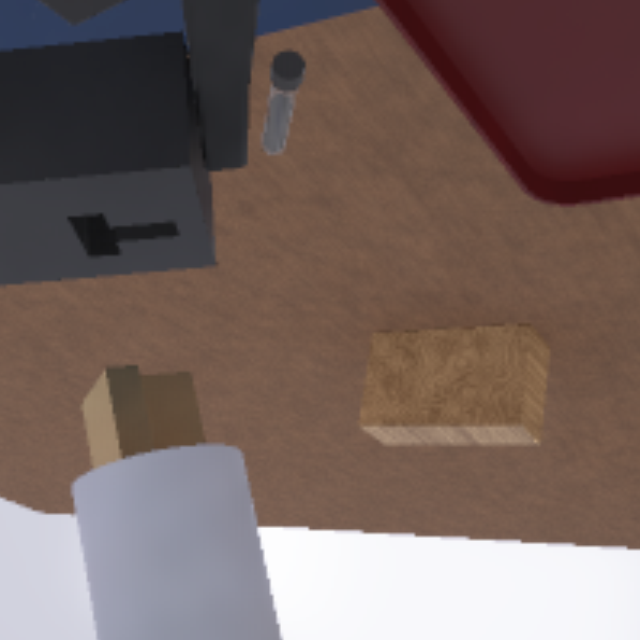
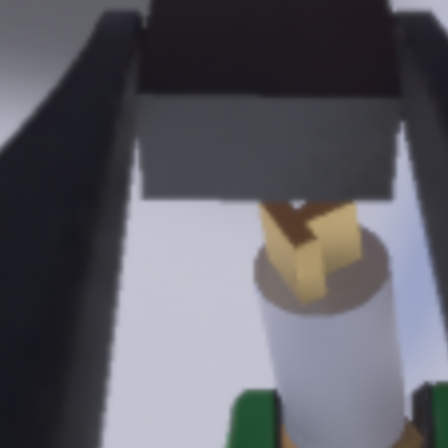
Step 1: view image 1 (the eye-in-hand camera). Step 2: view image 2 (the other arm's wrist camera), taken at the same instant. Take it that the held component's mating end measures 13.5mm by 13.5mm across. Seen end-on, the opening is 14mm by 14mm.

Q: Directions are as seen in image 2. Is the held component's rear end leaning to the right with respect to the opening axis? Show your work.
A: Tip at x=312, y=210
50 mm back along its center line: x=342, y=400
If it were straight, that would be at x=303, y=401
The difference has a component of 39.1 px to the right
At about 5.39 px/mm, that's 39.1 / 5.39 = 7.3 mm
Its rear end leans asin(7.3 / 50) = 8° that way, so its tip points to the left
=> yes
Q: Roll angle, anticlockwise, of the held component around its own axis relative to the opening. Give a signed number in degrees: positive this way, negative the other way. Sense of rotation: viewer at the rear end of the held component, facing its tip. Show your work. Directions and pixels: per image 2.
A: Across its tip, its midline runs from x=276, y=225 to x=347, y=195
Matched to the opening, that would run from x=272, y=214 to x=351, y=206
So it's rolled about 26° clockwise
=> -26
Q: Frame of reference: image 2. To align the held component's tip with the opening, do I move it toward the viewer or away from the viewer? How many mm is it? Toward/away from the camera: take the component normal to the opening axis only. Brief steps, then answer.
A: Image 2: tip at x=312, y=210, opening at x=313, y=124
Image 1: tip at x=140, y=380, opening at x=127, y=233
Let g be the gap along the axis, d the offset away from image 2's camera, and s the offset to the right in image 2
s ≈ 0.4 mm
In image 2 it looks 14.2 mm out along the axis: 0.78 g - 0.63 d = 14.2
In image 1 it looks 19.9 mm out along the axis: 0.91 g + 0.4 d - 0.08 s = 19.9
Solving: g = 20.6 mm, d = 3.0 mm
=> toward, 3.0 mm
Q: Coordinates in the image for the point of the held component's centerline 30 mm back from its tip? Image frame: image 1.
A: x=181, y=598
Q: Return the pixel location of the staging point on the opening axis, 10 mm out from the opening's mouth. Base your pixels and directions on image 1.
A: x=130, y=301
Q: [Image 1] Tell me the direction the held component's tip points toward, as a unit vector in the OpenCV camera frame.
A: [-0.20, -0.94, 0.28]
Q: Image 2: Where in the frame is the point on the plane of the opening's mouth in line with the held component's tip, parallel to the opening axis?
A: x=316, y=112
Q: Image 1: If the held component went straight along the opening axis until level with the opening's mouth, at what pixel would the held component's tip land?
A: x=134, y=241
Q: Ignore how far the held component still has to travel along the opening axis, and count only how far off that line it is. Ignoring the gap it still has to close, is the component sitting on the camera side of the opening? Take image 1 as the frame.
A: No
